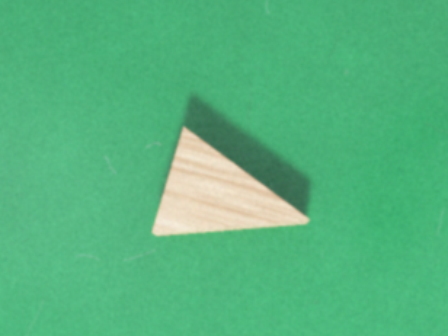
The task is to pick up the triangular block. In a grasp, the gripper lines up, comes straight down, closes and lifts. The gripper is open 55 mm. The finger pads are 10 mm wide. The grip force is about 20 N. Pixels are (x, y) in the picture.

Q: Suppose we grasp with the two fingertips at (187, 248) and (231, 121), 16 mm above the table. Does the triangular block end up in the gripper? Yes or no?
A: Yes
